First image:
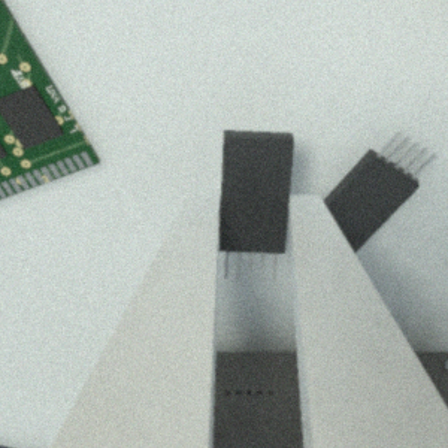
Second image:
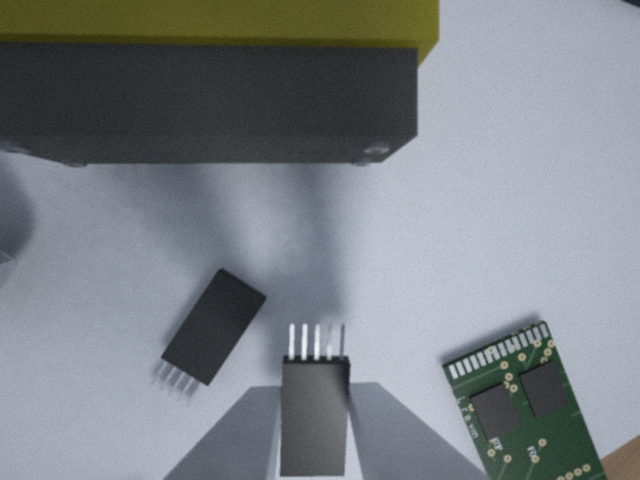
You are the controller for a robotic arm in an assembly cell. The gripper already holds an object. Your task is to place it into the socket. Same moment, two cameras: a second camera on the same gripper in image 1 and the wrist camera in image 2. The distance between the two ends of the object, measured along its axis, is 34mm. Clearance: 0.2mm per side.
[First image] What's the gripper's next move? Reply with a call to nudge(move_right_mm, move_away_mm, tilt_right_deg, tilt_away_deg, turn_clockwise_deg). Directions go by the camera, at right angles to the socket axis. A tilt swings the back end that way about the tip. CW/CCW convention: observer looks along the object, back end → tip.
nudge(0.0, -0.9, -3, -7, 0)
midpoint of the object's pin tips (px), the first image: x=250, y=279
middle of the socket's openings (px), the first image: x=249, y=392
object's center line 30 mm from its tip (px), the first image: x=257, y=150
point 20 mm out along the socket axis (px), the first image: x=249, y=329
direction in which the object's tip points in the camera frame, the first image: [-0.05, 0.90, 0.43]
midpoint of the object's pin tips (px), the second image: x=317, y=323
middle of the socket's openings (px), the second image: x=315, y=152
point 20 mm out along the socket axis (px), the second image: x=317, y=256
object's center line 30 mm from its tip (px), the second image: x=312, y=456
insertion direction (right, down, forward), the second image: [-0.01, -1.00, -0.06]
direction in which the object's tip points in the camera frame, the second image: [0.04, -0.98, -0.17]
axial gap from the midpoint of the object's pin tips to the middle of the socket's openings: 33.6 mm
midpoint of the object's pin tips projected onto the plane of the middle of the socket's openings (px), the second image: x=315, y=153
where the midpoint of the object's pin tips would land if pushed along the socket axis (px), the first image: x=249, y=389
